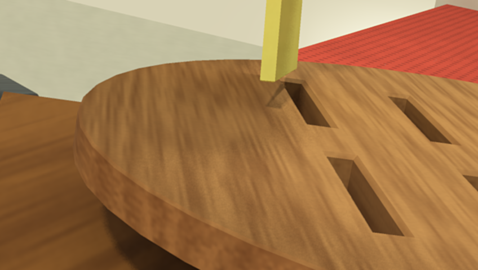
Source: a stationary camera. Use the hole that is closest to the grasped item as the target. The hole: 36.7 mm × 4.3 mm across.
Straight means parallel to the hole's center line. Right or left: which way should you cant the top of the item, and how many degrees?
Right, 5 degrees
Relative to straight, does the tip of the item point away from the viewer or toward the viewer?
toward
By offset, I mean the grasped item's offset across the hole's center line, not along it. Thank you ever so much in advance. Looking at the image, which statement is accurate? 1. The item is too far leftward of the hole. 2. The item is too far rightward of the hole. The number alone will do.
1
